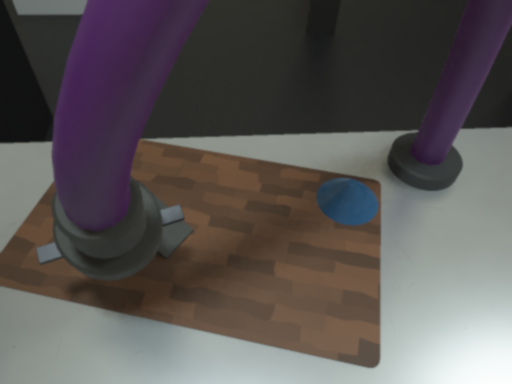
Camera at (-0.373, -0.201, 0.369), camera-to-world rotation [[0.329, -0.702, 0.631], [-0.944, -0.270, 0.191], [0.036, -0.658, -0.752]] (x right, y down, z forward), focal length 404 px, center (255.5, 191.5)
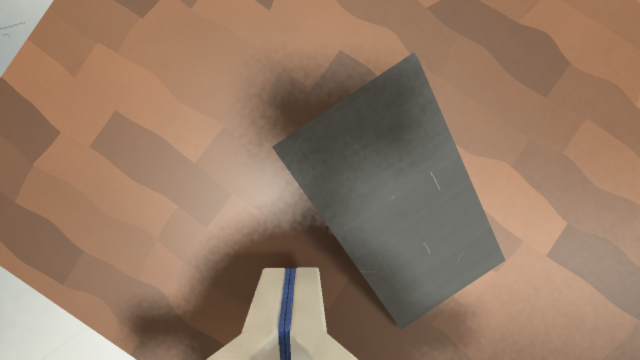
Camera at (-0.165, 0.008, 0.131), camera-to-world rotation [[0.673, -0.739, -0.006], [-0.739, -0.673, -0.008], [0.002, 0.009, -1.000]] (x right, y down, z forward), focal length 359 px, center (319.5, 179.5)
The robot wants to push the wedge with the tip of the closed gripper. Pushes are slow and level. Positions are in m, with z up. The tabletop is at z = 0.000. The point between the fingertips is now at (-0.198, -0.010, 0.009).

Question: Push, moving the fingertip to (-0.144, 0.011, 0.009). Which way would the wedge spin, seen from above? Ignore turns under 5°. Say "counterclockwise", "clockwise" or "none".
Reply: clockwise
